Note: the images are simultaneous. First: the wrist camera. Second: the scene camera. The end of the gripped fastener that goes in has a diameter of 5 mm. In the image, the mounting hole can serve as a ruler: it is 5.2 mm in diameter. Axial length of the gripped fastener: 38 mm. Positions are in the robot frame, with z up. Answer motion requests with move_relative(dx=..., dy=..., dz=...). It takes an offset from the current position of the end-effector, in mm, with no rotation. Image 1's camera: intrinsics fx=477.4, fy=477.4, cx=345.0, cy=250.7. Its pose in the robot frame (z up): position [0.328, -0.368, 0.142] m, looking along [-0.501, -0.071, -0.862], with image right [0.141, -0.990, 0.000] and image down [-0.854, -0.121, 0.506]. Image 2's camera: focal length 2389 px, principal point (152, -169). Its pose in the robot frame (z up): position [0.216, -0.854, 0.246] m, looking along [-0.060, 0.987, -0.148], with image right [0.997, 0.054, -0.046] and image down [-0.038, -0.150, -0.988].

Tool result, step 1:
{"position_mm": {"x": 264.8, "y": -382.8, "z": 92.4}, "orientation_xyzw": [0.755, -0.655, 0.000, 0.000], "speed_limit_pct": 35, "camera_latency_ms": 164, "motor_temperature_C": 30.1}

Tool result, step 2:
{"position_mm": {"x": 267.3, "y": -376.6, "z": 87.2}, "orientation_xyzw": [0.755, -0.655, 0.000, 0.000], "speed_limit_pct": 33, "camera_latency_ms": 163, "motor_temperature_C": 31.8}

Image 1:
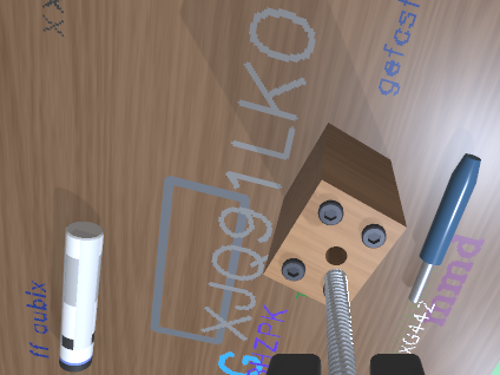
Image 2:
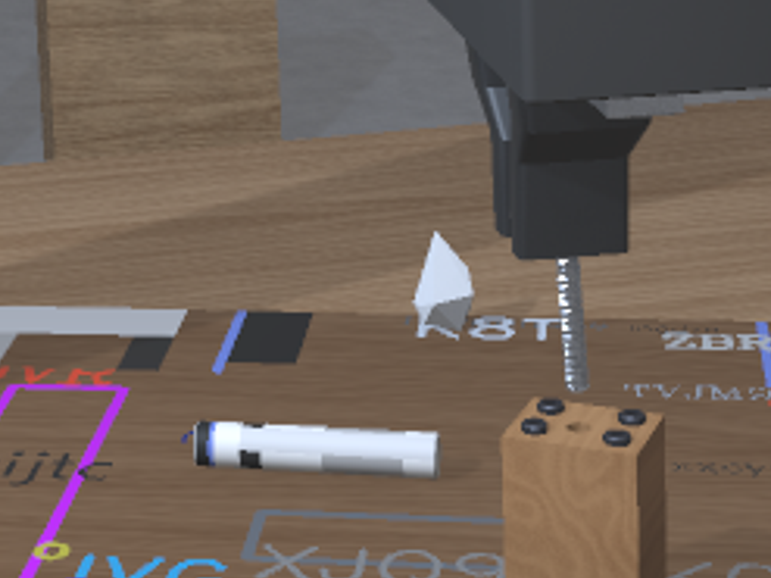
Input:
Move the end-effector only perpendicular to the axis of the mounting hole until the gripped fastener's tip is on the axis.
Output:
move_relative(dx=0.1, dy=0.0, dz=0.0)
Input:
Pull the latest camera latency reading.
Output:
163 ms
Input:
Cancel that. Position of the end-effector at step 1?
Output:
{"x": 264.8, "y": -382.8, "z": 92.4}
